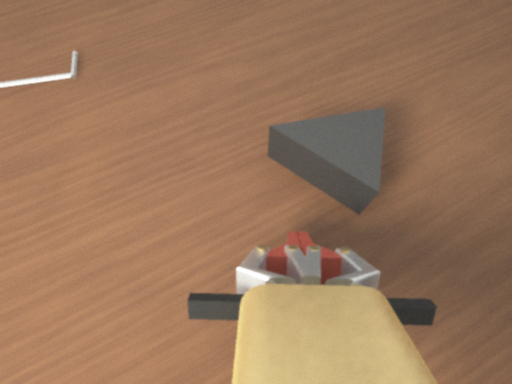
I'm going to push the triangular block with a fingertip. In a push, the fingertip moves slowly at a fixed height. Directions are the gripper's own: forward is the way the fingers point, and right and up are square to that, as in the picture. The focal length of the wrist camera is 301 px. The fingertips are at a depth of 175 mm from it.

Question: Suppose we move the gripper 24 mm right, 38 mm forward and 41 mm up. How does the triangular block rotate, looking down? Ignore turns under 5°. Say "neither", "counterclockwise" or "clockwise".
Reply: neither

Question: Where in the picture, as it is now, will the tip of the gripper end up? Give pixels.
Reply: (330, 165)

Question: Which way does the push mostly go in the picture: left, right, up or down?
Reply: up

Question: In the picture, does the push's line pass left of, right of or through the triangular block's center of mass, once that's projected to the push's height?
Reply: Through it
